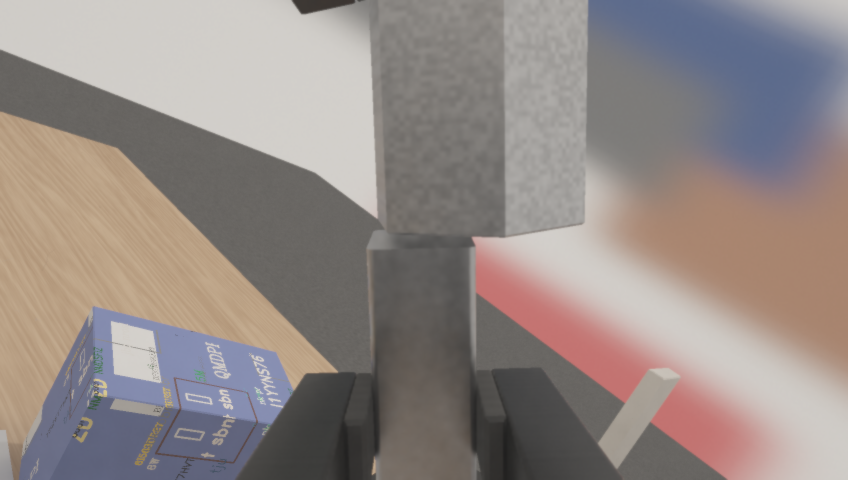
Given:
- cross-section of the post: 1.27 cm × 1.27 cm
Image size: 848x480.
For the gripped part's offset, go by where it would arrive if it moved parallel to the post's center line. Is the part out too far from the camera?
Yes

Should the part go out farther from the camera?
No

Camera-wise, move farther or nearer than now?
Nearer

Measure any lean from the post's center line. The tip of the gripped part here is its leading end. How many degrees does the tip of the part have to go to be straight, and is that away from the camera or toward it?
2.2°, away from the camera

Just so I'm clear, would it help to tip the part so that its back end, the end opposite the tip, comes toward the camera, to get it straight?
Yes

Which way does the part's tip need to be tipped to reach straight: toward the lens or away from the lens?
Away from the lens, by 2.2°.

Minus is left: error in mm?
6.8 mm

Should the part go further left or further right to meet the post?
left
